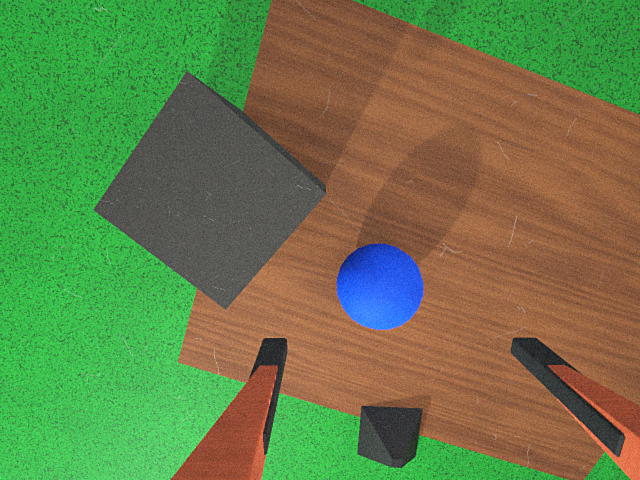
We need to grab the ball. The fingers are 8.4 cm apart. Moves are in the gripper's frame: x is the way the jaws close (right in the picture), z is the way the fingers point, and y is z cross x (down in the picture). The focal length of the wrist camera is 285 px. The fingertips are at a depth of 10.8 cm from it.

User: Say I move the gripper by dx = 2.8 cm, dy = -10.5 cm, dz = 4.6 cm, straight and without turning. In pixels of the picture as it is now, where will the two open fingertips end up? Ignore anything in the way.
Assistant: (353, 77) and (543, 74)

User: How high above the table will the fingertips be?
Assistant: 2.3 cm

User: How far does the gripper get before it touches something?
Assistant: About 4.0 cm
